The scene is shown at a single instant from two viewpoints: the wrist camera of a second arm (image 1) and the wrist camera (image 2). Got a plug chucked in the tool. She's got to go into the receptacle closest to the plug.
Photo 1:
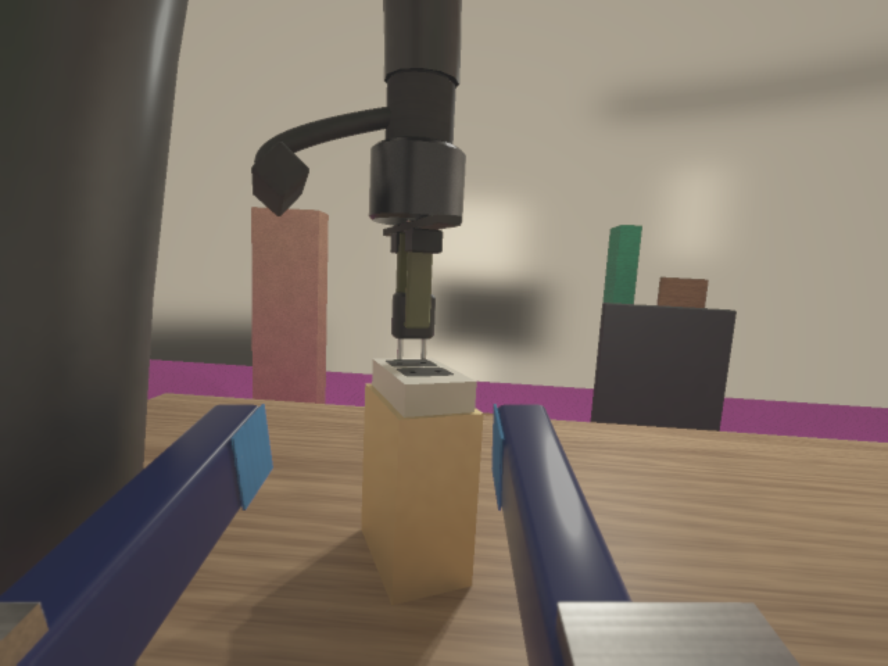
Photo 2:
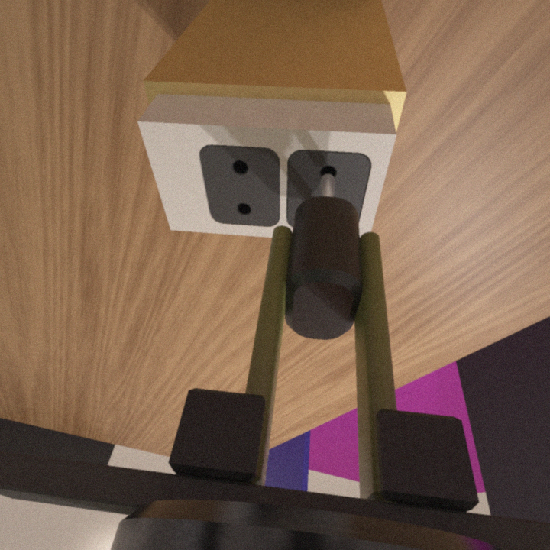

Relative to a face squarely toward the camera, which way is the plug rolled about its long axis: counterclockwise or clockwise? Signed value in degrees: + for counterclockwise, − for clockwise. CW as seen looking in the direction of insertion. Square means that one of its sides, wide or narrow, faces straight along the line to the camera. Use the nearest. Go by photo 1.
19

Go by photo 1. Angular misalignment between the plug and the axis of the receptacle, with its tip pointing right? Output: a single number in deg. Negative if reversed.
0

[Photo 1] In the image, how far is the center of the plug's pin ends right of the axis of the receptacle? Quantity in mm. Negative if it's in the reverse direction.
0
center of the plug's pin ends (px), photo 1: (411, 359)
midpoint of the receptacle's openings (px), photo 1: (411, 362)
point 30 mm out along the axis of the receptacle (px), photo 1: (412, 324)
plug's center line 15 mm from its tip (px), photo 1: (412, 339)
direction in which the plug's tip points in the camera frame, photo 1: [-0.05, 0.99, 0.14]
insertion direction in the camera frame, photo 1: [-0.05, 0.99, 0.14]
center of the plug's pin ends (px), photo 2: (325, 200)
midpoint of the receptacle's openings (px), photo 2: (325, 195)
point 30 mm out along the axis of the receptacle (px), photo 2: (323, 252)
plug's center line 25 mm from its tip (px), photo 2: (323, 248)
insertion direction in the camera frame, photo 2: [0.11, -0.76, 0.64]
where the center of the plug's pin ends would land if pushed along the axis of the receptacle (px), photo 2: (325, 195)
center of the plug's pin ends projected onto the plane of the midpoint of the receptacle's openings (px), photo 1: (411, 362)
